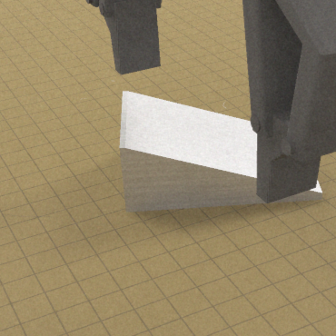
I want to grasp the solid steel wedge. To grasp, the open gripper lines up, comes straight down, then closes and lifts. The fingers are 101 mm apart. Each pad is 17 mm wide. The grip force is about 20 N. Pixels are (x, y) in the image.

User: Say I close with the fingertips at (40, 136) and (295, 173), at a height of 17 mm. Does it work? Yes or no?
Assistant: No
